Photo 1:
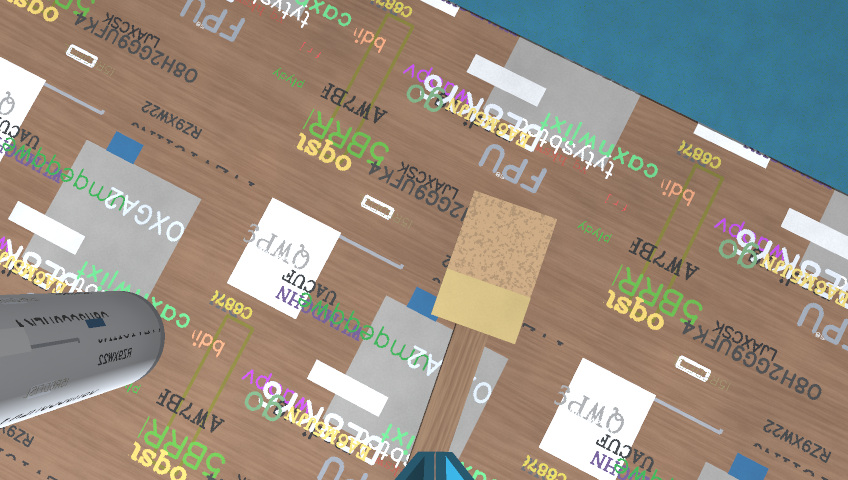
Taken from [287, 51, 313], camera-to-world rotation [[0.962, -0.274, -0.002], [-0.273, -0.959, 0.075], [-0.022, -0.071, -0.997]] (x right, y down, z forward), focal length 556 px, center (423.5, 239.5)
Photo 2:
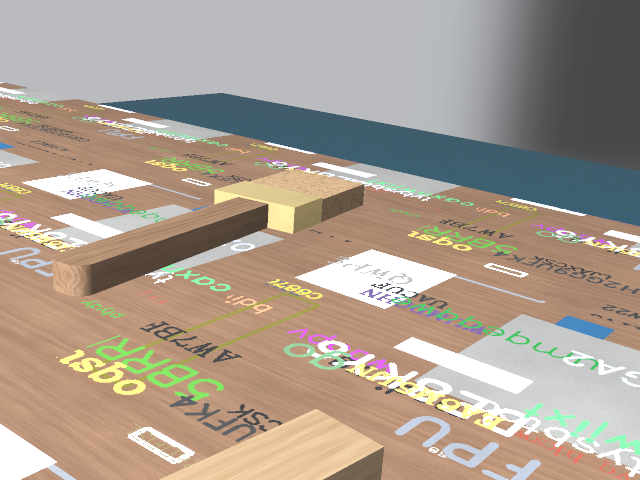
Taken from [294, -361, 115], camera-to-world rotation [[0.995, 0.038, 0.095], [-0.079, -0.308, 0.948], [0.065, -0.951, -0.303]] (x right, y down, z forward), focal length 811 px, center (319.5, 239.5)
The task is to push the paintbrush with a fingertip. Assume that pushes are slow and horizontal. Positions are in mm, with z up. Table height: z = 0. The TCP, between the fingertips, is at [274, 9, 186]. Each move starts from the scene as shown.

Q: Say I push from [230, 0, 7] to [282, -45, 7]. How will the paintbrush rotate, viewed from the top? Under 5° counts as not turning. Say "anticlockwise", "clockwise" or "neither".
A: anticlockwise

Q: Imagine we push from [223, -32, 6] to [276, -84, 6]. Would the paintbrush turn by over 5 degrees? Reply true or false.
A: true

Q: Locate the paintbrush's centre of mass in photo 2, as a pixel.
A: [248, 213]

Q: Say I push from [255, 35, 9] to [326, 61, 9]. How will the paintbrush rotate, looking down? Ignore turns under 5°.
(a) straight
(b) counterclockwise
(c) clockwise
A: c

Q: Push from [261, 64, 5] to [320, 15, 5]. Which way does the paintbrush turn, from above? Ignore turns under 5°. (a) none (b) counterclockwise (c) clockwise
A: c

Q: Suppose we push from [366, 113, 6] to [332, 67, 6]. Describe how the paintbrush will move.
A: It slides along with almost no turn.
